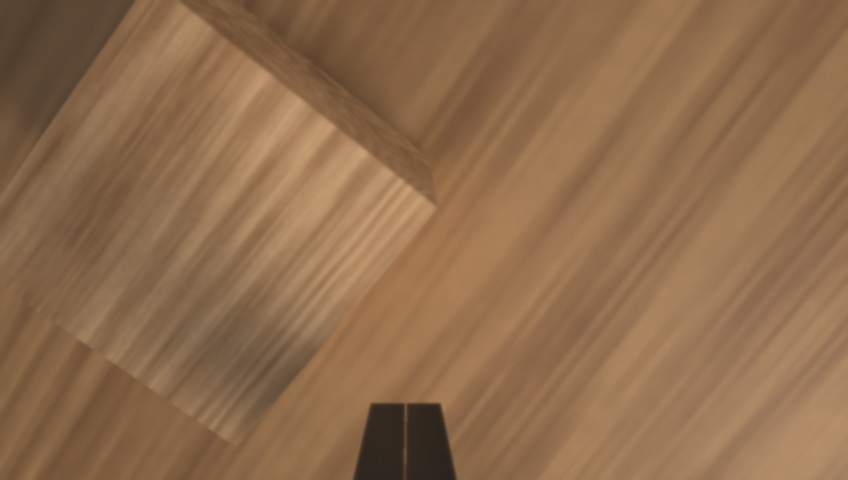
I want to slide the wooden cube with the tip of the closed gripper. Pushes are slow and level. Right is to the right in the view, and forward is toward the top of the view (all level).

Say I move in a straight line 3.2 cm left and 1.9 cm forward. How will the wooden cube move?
It slides, and turns clockwise by about 25° (seen from above).

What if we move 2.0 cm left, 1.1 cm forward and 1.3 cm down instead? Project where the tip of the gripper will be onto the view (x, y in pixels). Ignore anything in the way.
(293, 348)

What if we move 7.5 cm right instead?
(847, 434)

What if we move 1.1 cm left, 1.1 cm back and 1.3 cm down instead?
(349, 456)

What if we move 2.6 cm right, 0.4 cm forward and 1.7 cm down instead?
(545, 374)
